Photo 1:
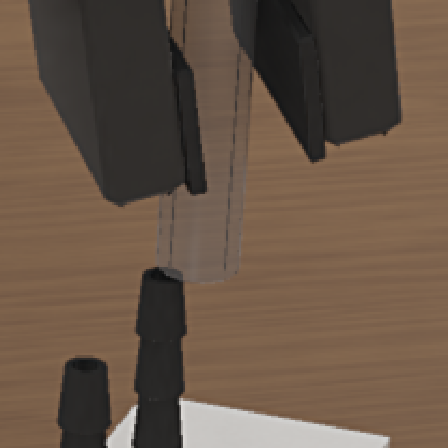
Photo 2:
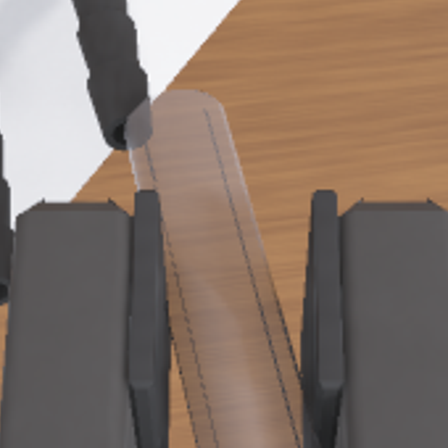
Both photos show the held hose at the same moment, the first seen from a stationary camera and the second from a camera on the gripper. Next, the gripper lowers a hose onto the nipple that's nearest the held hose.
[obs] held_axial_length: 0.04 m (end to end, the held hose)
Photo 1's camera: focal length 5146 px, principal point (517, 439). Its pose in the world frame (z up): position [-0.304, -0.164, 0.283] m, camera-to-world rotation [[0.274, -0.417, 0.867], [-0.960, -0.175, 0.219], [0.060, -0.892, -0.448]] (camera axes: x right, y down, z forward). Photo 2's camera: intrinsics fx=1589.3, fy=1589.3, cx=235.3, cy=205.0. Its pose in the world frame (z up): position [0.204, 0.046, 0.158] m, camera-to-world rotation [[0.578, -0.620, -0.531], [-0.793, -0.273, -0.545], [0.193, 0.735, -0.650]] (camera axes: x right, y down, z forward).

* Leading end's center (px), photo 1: (197, 266)
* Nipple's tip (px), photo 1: (162, 275)
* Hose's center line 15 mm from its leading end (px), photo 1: (206, 128)
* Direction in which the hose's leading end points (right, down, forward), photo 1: [-0.09, 0.88, 0.46]
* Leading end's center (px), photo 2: (174, 122)
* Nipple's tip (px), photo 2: (128, 133)
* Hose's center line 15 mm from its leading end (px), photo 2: (211, 265)
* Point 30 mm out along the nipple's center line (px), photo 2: (192, 438)
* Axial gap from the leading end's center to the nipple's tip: 0.3 mm
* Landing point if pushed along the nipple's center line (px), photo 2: (173, 120)
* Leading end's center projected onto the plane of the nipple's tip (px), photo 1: (197, 268)
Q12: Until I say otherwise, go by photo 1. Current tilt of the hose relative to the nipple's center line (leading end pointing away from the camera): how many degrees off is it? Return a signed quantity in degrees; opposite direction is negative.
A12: 1
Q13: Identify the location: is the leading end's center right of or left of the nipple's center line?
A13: Right
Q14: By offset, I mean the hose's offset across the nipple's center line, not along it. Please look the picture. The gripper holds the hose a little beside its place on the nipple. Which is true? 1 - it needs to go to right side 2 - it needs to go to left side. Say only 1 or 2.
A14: 2
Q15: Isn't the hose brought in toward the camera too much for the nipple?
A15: No
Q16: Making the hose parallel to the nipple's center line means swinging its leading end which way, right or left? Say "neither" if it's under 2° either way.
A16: neither
